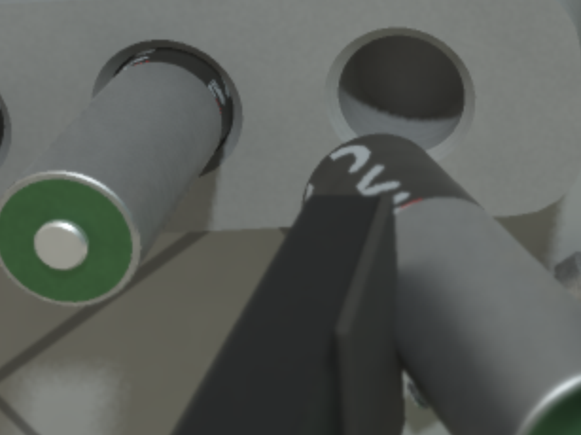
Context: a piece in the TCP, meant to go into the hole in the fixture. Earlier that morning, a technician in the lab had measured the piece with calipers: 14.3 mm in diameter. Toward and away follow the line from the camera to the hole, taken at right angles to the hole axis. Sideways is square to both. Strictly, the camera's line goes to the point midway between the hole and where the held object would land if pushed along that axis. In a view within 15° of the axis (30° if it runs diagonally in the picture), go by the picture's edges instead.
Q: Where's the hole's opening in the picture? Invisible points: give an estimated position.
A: [400, 99]
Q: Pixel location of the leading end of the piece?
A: [371, 200]
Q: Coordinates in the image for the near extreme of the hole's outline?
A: [420, 43]
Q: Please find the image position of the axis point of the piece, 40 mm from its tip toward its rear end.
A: [539, 394]
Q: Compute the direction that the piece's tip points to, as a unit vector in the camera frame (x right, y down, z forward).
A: [-0.45, -0.31, 0.84]
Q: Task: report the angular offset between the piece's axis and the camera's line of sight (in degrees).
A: 29°
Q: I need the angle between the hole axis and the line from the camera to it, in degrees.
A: 21°
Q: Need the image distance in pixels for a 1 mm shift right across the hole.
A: 8.6
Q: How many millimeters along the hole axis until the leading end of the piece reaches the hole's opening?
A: 29.7 mm
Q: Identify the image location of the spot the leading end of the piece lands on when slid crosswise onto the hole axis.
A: [361, 201]
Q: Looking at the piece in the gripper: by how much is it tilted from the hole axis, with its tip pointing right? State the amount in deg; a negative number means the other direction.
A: -25
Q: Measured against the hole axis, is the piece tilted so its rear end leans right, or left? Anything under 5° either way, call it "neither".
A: right
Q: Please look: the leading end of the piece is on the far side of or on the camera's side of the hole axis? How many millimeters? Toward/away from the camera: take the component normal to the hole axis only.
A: camera's side, 0.5 mm
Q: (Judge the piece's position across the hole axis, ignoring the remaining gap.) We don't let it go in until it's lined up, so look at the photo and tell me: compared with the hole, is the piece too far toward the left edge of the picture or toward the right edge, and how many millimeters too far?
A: Toward the right edge, 0.8 mm
